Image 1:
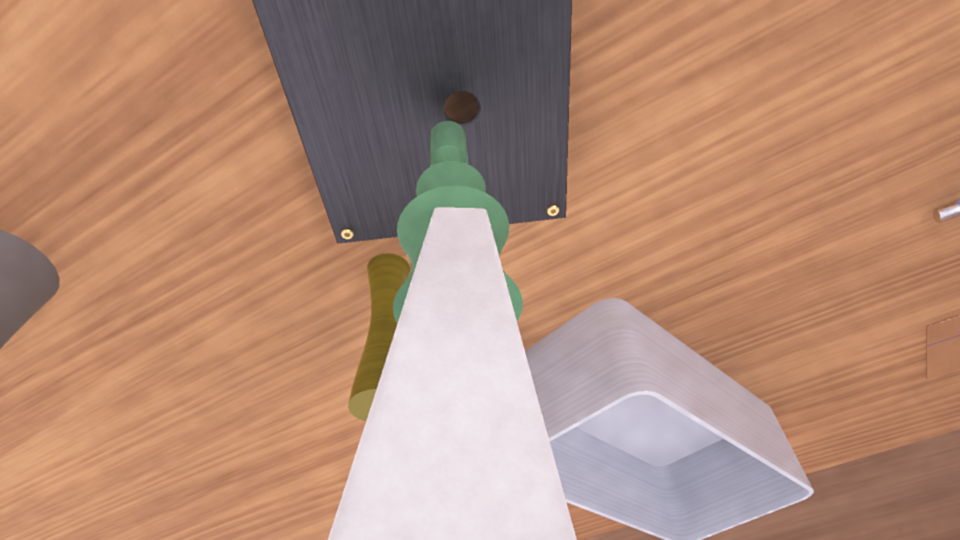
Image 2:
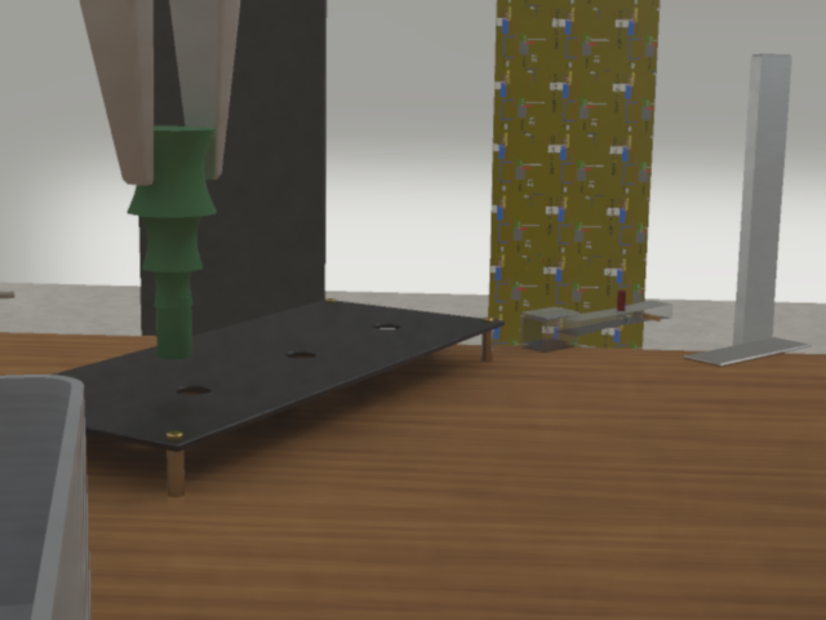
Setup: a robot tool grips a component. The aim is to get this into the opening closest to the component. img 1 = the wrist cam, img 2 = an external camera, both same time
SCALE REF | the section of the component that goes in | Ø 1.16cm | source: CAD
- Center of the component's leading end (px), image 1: (447, 136)
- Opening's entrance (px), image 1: (461, 108)
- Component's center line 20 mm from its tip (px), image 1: (449, 170)
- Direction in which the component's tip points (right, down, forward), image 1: [-0.07, -0.69, 0.72]
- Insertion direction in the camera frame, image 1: [-0.07, -0.69, 0.72]
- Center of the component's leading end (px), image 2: (174, 356)
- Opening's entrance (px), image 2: (193, 390)
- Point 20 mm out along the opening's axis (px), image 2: (192, 332)
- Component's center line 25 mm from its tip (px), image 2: (173, 282)
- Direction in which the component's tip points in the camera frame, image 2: [-0.02, 0.98, 0.19]
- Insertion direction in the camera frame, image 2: [-0.02, 0.98, 0.19]
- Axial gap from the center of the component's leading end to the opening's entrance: 11.6 mm
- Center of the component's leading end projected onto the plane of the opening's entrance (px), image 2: (175, 389)
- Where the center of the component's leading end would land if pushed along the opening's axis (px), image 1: (446, 118)
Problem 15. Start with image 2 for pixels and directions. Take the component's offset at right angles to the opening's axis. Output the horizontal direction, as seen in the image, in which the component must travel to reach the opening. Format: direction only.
right
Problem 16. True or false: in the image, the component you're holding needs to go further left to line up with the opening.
False
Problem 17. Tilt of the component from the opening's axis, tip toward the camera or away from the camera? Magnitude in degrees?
0 degrees
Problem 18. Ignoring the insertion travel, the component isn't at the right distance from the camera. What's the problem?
It's too far from the camera.
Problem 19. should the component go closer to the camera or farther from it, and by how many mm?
closer to the camera, 1.2 mm
